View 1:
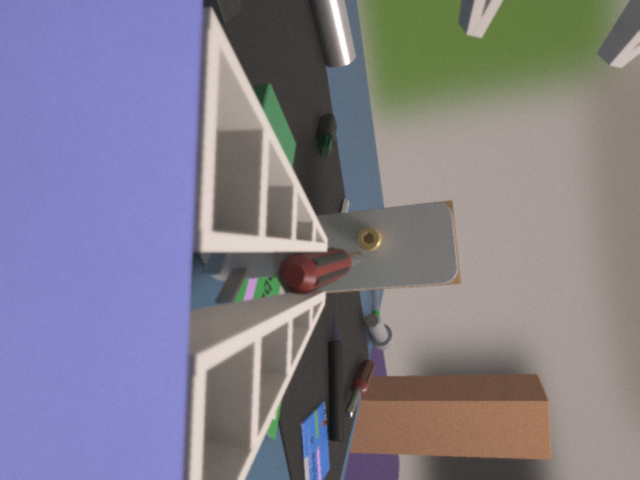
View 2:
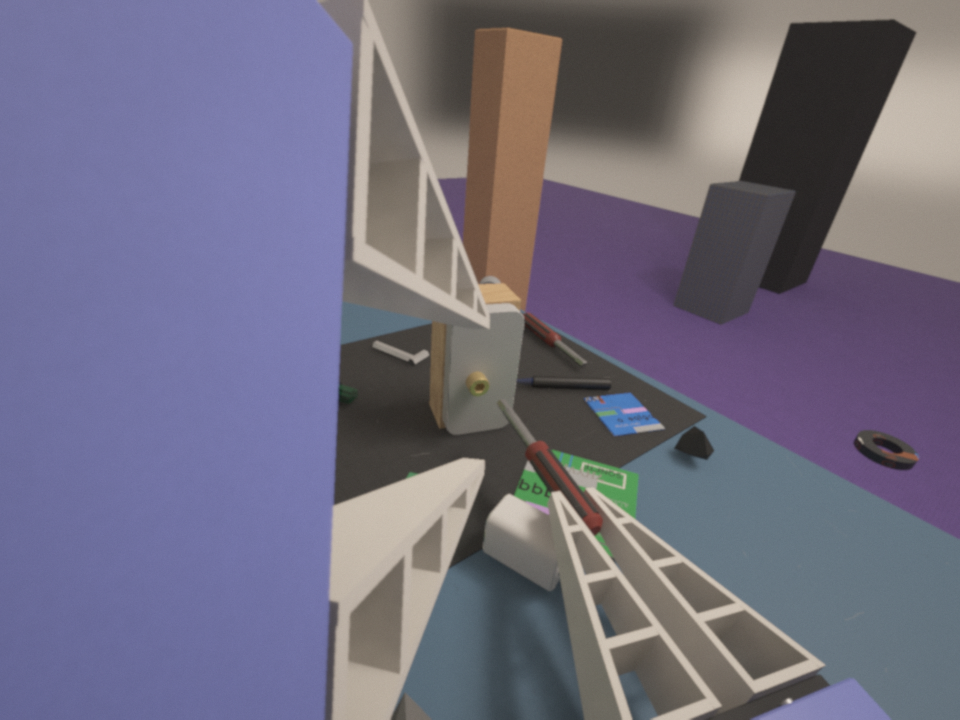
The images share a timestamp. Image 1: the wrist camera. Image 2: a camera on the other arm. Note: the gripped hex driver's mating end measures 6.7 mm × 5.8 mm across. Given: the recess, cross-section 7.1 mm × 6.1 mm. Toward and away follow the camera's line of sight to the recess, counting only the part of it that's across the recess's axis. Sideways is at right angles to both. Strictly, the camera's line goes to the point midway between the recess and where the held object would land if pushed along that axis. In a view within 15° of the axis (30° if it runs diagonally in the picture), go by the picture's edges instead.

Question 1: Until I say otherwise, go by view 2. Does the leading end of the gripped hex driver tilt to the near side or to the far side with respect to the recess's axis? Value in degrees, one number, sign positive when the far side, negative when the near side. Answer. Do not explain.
-3
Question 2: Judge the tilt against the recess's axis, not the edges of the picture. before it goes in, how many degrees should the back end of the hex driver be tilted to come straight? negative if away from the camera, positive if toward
+3°
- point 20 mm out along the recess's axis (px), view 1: (362, 236)
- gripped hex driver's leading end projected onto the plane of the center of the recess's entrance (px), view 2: (494, 392)
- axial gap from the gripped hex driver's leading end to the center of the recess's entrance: 11.8 mm
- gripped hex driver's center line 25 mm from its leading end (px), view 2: (518, 426)
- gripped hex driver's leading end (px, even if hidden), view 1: (358, 256)
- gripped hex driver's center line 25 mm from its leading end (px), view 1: (348, 259)
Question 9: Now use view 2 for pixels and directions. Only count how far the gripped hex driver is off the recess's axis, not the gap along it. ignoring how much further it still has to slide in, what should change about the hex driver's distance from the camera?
make it closer
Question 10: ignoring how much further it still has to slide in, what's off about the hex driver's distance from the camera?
it's too far
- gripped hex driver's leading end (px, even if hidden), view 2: (500, 402)
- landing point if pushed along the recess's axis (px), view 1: (361, 257)
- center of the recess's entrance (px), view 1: (368, 238)
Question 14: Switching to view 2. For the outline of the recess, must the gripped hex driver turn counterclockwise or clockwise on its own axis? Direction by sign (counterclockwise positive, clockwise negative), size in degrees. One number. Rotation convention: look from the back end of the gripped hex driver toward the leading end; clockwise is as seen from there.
+7
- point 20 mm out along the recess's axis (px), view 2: (490, 405)
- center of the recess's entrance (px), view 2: (479, 387)
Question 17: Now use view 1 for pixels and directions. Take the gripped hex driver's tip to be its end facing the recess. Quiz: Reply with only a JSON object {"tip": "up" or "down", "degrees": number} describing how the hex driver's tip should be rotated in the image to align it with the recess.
{"tip": "down", "degrees": 4}
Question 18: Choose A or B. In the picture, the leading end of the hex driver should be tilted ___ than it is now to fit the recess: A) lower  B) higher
A
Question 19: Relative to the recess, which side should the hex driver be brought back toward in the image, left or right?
Right
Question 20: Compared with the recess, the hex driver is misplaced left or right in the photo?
Left
